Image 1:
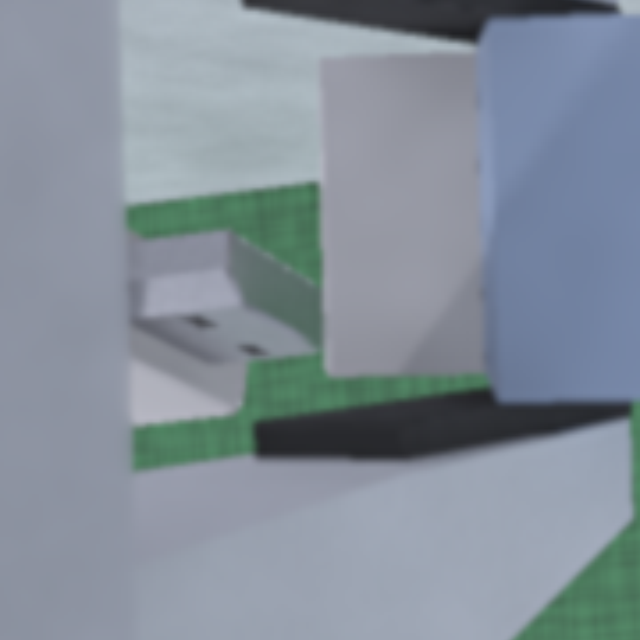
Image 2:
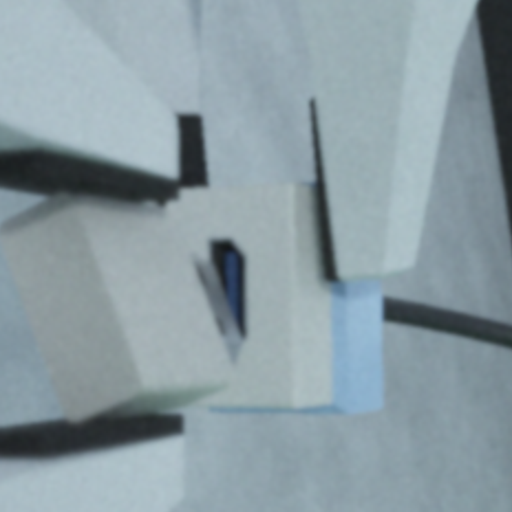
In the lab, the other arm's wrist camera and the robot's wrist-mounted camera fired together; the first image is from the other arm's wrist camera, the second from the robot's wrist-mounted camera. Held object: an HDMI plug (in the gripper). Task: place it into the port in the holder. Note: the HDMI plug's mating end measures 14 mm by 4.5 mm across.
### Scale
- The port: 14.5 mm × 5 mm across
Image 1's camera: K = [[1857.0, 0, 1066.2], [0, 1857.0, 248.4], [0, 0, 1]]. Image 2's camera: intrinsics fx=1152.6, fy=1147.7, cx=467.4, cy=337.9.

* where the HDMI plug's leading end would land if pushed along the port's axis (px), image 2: (263, 311)
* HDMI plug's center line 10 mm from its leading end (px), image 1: (153, 314)
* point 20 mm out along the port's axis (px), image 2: (128, 292)
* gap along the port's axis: 11.4 mm
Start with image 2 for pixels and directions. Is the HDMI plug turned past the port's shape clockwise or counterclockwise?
counterclockwise
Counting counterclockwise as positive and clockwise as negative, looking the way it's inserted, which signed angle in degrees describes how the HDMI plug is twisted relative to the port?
22°
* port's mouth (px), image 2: (228, 296)
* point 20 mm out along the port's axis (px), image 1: (151, 226)
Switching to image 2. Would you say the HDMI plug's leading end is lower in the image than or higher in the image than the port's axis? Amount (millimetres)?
lower, 1.6 mm
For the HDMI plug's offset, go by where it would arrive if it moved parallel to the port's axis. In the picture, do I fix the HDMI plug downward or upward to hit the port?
Fix it upward in the picture.
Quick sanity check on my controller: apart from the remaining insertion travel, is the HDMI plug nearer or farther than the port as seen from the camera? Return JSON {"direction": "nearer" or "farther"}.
{"direction": "nearer"}
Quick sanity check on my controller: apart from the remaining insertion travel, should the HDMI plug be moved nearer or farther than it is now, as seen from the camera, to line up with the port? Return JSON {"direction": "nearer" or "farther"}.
{"direction": "farther"}
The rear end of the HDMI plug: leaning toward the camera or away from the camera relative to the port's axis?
toward
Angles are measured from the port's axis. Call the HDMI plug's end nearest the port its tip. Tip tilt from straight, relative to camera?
5° away from the camera.
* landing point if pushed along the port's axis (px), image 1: (447, 294)
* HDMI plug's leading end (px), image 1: (288, 298)
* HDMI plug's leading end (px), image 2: (212, 309)
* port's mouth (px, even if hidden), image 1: (431, 218)
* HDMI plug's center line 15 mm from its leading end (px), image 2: (142, 308)
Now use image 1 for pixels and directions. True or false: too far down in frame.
True
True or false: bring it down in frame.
False
